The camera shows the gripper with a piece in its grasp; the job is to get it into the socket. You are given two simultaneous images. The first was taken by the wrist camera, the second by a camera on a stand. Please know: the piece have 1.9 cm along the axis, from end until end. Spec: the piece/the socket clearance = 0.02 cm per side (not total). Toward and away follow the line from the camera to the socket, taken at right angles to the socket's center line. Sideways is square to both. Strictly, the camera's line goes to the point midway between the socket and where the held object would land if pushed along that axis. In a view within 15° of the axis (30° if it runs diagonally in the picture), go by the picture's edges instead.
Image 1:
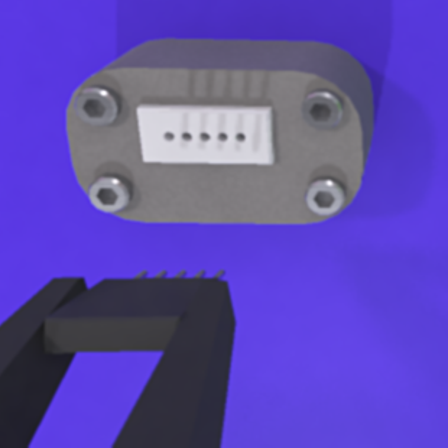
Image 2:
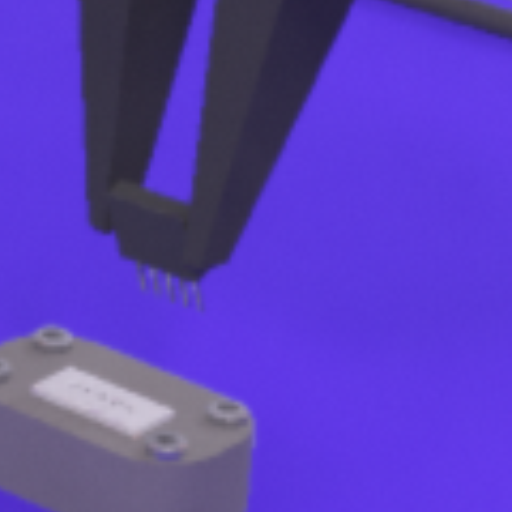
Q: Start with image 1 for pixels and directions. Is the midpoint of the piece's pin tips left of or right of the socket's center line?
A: right
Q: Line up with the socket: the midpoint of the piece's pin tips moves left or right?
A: left
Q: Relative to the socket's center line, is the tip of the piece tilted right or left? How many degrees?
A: 10° right
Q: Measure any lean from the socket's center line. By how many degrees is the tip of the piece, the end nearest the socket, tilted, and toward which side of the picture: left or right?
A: 10° to the right
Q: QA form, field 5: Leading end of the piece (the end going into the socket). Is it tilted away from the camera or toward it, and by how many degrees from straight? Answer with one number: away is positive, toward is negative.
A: 17°
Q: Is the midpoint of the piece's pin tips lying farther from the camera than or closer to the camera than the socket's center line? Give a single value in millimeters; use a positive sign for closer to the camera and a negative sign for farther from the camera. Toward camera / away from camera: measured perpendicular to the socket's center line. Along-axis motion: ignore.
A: -12.3
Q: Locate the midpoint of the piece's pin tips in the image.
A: [183, 273]
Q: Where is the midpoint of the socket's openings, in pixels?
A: [204, 137]
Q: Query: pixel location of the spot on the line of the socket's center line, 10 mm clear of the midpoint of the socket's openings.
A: [175, 173]
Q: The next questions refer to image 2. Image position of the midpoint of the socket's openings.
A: [102, 396]
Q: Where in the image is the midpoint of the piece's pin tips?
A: [173, 299]
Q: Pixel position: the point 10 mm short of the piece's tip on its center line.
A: [161, 246]
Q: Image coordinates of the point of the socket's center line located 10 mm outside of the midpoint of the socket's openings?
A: [106, 333]
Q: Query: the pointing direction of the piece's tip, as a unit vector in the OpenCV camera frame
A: [0.25, 0.76, 0.60]
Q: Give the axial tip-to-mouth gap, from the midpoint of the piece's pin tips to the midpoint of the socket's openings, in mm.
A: 10.3
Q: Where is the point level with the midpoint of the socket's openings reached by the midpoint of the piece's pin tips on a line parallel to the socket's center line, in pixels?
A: [168, 364]
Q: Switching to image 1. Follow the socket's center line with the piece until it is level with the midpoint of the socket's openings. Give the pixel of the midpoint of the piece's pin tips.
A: [211, 227]
